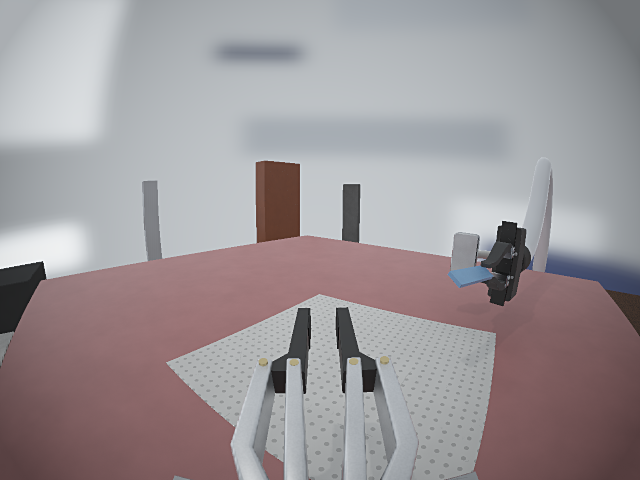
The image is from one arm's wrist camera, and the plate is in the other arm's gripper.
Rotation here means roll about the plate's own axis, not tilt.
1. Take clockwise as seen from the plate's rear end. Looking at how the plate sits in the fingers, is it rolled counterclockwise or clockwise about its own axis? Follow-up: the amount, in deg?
counterclockwise, 30.2 deg
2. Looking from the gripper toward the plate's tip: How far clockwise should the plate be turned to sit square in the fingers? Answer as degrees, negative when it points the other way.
+30.2
